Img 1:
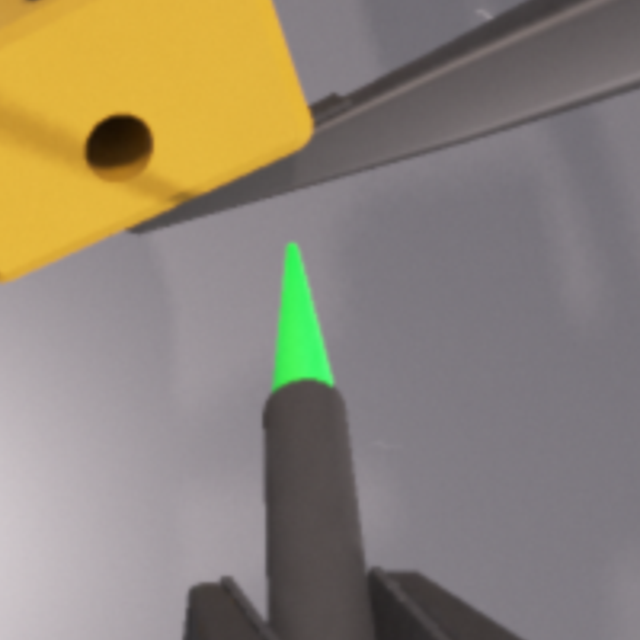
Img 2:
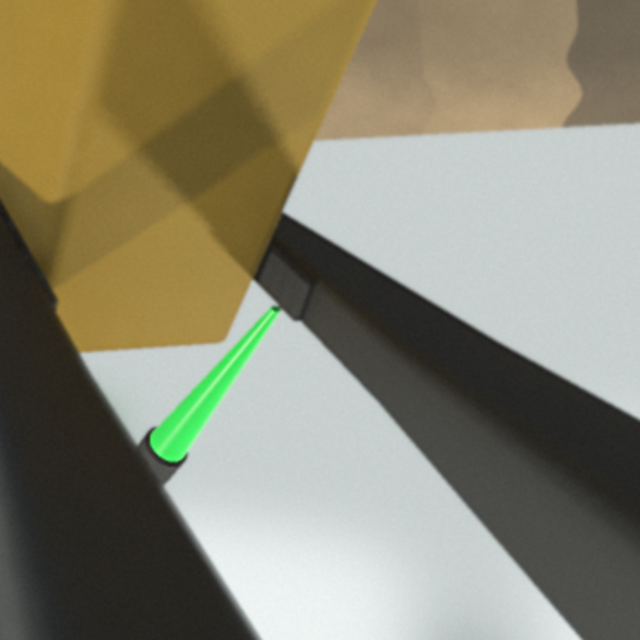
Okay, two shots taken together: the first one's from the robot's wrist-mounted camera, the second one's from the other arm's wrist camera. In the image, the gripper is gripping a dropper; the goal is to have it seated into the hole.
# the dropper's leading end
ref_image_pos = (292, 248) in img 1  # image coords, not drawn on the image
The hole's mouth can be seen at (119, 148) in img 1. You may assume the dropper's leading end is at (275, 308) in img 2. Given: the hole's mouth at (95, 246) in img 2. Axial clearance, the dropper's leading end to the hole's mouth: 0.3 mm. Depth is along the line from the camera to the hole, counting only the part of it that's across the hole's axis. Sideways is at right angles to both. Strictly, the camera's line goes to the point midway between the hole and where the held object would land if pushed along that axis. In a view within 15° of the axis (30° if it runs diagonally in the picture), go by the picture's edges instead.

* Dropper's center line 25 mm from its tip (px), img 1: (297, 323)
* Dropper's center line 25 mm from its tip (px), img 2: (212, 387)
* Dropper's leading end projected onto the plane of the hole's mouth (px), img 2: (276, 307)
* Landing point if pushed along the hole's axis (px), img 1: (291, 247)

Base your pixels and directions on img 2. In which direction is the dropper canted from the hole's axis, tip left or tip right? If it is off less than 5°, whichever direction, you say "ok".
Right

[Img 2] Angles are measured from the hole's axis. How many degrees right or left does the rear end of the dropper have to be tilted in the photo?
7° right.

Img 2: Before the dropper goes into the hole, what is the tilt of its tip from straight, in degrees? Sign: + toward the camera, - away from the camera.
+8°

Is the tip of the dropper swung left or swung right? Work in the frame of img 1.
It's swung right.

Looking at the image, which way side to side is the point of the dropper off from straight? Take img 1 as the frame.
Right
